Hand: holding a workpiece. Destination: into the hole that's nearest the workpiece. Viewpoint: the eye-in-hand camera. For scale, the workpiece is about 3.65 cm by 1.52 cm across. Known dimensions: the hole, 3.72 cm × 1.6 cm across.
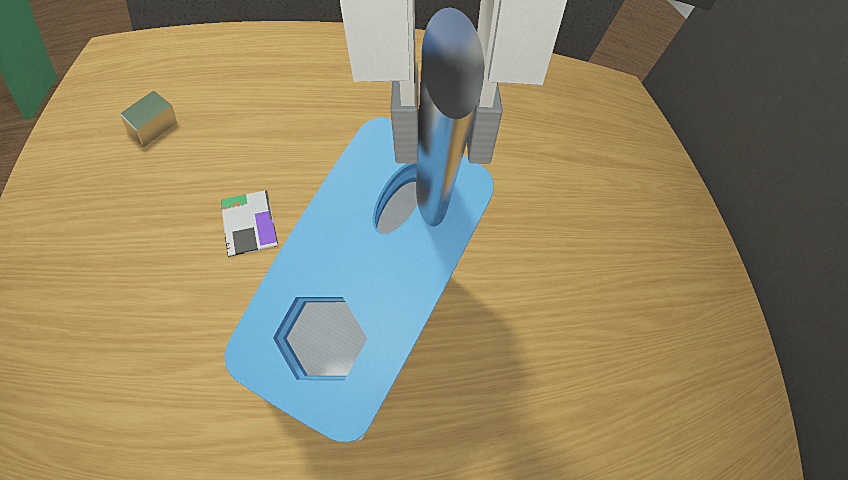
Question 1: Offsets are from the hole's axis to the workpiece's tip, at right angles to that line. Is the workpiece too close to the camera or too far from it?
Too far
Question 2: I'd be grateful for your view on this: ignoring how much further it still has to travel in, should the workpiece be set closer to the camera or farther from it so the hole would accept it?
closer
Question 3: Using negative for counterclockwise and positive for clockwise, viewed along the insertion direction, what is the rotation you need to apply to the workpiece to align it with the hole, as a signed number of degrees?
+28.1°
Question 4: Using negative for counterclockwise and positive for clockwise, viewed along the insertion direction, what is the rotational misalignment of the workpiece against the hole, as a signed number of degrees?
-28.1°
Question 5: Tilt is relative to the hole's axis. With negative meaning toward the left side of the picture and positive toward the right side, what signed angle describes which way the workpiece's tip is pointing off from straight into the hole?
+2.8°
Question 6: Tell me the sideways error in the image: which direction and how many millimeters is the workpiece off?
Right, 13.0 mm
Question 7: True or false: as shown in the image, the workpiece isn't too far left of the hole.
True
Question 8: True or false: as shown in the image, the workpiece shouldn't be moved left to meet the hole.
False
